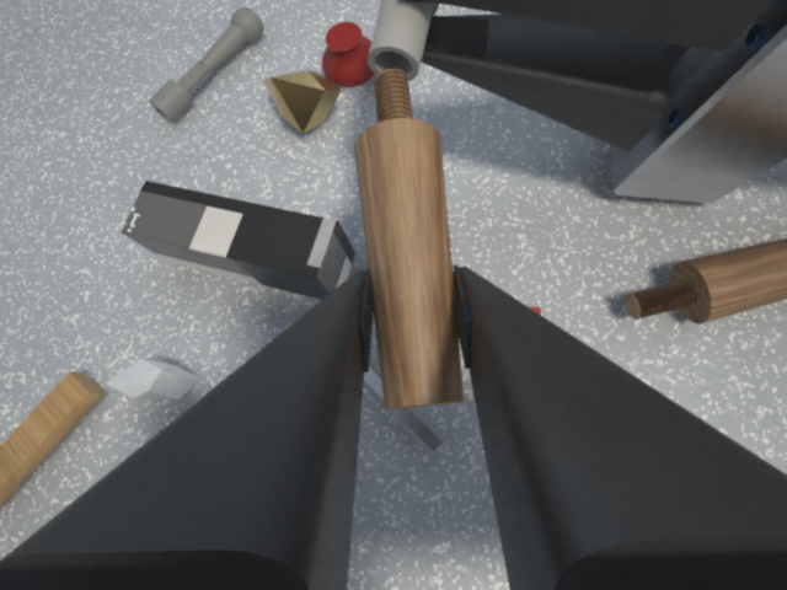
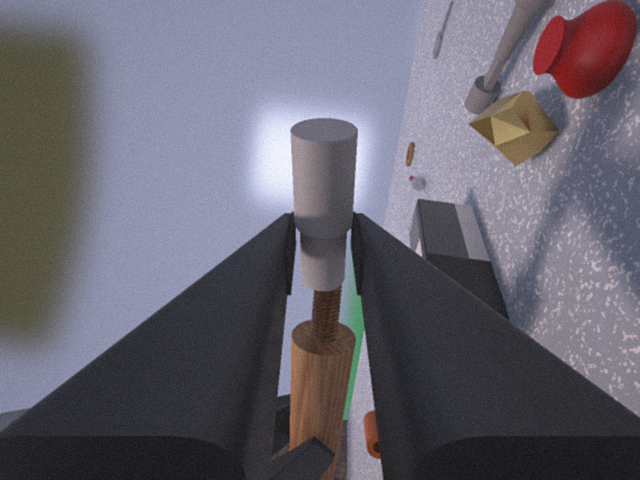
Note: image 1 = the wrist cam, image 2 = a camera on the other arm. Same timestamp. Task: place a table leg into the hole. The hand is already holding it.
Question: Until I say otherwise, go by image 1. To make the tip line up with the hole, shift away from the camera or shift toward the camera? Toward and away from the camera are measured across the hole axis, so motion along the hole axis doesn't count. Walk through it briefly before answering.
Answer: Image 1: tip at (391, 80), hole at (393, 65)
Image 2: tip at (328, 283), hole at (323, 276)
Let g be the gap along the axis, d the offset away from image 1's camera, and s the offset to the right in image 1
s ≈ 0.4 mm
In image 1 it looks 3.8 mm out along the axis: 0.81 g + 0.58 d = 3.8
In image 2 it looks 1.8 mm across the axis (right is positive): 0.98 d + 0.2 s = 1.8
Solving: g = 3.4 mm, d = 1.8 mm
Final answer: Toward
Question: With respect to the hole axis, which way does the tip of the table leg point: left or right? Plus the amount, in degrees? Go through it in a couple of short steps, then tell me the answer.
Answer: Tip at (391, 80)
50 mm back along its center line: (408, 246)
If it were straight, that would be at (351, 247)
The difference has a component of 53.4 px right
At about 3.87 px/mm, that's 53.4 / 3.87 = 13.8 mm
Its back end leans asin(13.8 / 50) = 16° that way, so its tip points left
Final answer: Left, 16°
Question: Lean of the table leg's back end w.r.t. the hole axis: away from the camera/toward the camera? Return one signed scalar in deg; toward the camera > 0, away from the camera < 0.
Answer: 8
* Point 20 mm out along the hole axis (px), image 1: (377, 129)
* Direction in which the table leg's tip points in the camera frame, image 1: [-0.09, -0.96, 0.26]
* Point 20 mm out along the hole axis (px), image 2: (322, 316)
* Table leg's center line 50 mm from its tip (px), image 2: (317, 400)
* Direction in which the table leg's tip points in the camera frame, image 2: [0.07, -0.94, -0.33]
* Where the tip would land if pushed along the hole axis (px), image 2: (328, 276)
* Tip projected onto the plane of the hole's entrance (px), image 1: (393, 69)
